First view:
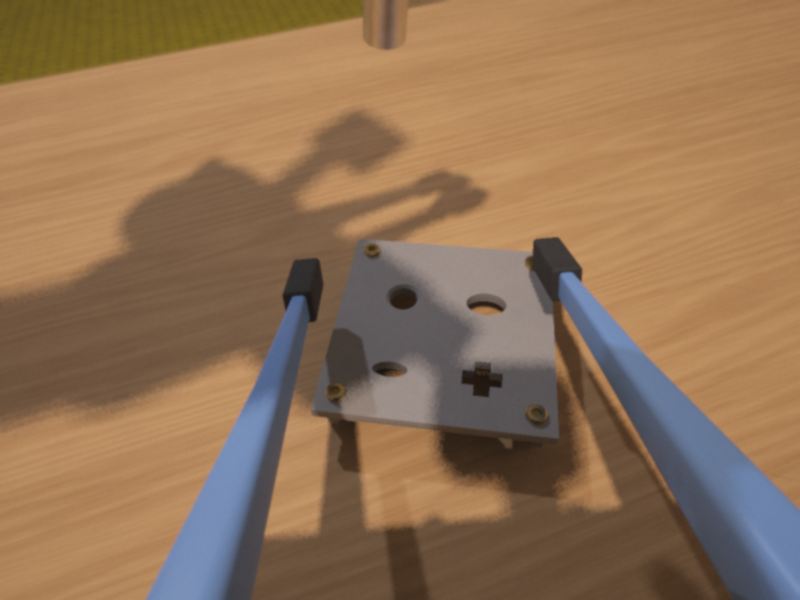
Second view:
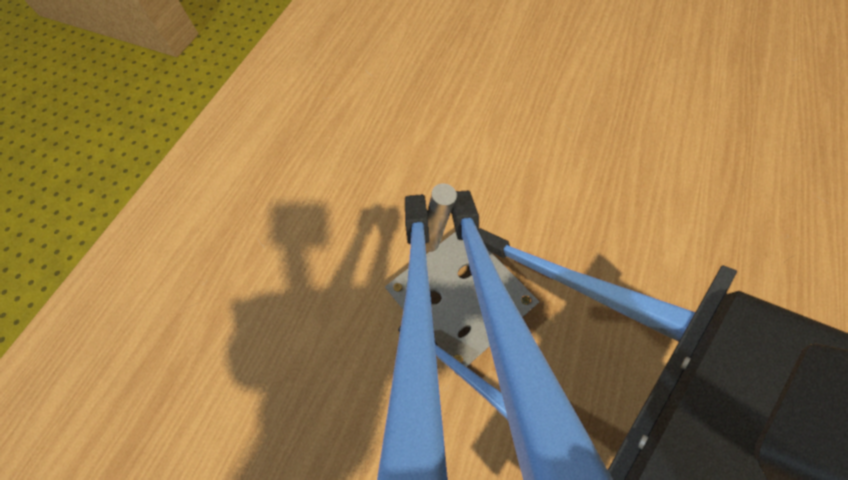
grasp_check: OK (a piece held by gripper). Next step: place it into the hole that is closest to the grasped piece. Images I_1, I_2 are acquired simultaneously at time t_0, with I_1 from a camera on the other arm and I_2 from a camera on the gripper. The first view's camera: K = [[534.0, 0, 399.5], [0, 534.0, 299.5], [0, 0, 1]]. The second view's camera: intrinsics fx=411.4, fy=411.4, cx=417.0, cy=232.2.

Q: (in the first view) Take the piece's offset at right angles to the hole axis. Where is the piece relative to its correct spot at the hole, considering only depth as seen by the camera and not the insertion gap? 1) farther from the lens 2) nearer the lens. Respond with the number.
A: 1
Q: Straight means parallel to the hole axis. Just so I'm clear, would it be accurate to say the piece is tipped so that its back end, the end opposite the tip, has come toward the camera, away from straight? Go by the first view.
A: Yes
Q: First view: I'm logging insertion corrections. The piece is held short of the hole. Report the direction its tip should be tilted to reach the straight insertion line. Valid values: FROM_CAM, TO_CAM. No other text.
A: TO_CAM
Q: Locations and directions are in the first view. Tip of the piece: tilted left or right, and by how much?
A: Left by 5°
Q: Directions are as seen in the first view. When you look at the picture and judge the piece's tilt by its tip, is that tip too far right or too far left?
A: The tip is too far left.
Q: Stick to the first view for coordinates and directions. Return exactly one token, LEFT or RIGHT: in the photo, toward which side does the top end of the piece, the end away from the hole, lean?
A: RIGHT
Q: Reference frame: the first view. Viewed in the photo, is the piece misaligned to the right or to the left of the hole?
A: Left
